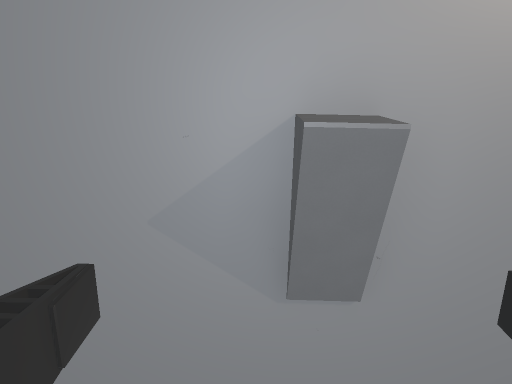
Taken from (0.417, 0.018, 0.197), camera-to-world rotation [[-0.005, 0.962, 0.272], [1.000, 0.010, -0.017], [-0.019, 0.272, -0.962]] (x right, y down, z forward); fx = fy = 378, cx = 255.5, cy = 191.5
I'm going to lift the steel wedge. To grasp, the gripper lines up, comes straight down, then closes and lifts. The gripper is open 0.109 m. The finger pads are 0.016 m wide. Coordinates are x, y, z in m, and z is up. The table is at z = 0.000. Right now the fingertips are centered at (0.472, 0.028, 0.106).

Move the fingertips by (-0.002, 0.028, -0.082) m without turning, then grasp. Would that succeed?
Yes

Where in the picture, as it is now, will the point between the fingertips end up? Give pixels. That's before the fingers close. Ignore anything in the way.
(340, 200)

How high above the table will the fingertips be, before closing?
0.024 m

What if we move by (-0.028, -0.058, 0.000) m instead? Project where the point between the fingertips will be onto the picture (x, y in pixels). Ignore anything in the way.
(71, 191)

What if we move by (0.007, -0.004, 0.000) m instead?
(280, 316)
